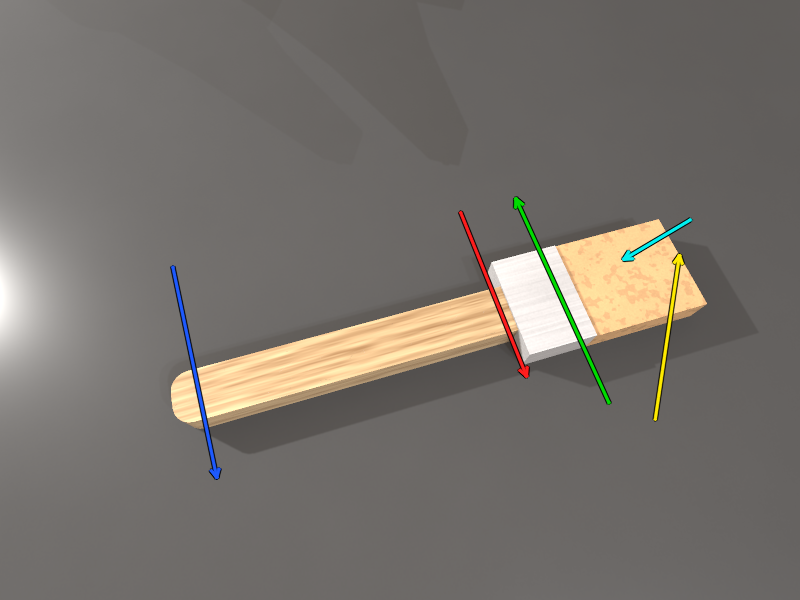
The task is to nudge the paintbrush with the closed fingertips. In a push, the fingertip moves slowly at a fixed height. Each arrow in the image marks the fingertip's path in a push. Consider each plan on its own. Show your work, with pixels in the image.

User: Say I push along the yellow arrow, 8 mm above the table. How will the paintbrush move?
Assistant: Center of mass: [484, 319]
Path: [655, 419] to [679, 255]
Looking along the push, its line passes 65 mm right of the center of mass.
Pushing on the right turns it counterclockwise.
Answer: It slides, and turns counterclockwise by about 15° (seen from above).

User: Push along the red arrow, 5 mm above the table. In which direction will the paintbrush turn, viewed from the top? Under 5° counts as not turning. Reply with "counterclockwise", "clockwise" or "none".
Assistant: Center of mass: [484, 319]
Path: [460, 212] to [526, 376]
Looking along the push, its line passes 7 mm left of the center of mass.
Pushing on the left turns it clockwise.
Answer: clockwise
